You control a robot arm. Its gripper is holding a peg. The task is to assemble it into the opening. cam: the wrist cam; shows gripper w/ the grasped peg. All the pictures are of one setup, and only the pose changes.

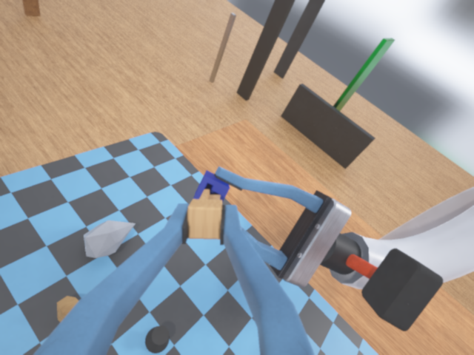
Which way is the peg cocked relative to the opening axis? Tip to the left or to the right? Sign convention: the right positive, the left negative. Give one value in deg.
3.0
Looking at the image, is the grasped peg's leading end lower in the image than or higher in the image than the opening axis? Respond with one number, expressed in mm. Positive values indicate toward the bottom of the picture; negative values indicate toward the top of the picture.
1.4
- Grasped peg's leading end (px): [212, 197]

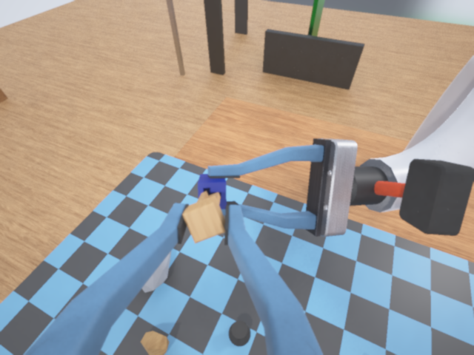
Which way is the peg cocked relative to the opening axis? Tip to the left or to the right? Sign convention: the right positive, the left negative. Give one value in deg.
3.3
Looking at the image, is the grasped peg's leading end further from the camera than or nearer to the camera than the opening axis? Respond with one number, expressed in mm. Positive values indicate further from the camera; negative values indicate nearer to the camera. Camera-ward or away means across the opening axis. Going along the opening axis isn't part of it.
0.0
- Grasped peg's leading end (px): [212, 197]

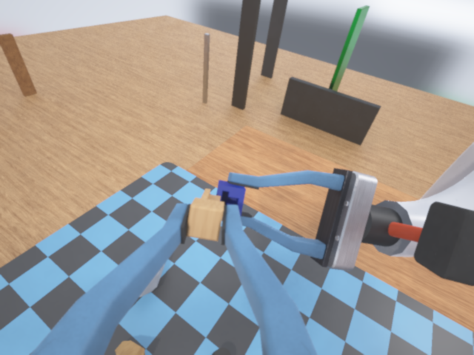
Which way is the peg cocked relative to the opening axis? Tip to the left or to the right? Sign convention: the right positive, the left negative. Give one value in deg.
1.1
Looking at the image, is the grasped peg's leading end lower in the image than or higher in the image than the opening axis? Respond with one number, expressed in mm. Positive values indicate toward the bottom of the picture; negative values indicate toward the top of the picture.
-3.0
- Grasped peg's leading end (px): [212, 197]

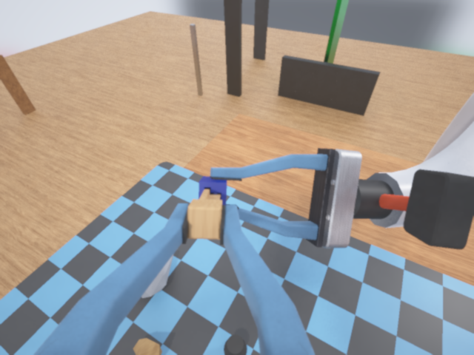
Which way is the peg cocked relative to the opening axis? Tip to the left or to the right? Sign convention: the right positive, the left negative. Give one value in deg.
0.0
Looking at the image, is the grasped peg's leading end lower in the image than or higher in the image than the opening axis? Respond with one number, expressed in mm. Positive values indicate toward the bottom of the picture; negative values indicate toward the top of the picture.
0.0
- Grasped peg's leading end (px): [212, 197]

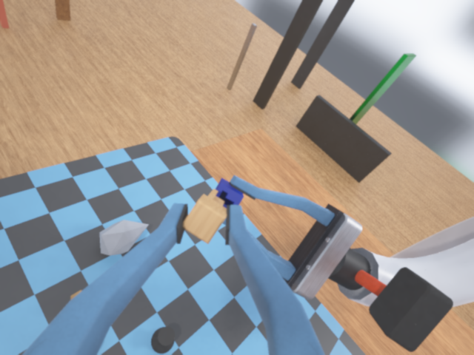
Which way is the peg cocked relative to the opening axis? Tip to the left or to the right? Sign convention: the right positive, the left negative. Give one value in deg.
3.2
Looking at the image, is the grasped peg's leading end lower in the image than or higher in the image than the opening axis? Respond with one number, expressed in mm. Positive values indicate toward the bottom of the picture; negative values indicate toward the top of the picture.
-4.7
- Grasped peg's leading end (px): [216, 199]

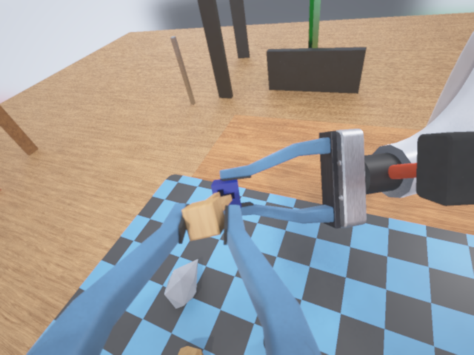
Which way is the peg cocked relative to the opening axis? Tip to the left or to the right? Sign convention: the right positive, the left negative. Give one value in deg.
9.5
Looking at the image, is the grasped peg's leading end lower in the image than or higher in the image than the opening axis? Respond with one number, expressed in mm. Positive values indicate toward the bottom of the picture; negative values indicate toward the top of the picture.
-0.8
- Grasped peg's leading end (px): [223, 199]

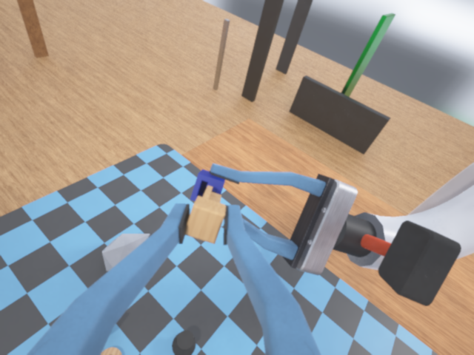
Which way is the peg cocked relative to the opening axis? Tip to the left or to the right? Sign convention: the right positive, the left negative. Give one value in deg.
0.7
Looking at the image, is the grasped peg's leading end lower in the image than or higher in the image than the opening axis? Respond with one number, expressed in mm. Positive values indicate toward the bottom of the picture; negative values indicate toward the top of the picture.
2.1
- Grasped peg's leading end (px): [213, 194]

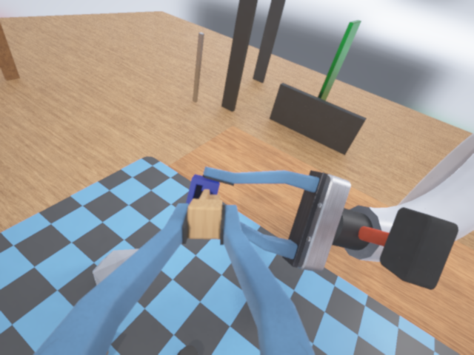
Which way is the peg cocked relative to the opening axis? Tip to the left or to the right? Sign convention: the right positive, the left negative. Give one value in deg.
3.8
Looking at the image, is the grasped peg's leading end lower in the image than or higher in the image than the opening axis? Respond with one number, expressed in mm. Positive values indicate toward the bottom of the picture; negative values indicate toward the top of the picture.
2.2
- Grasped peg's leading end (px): [212, 197]
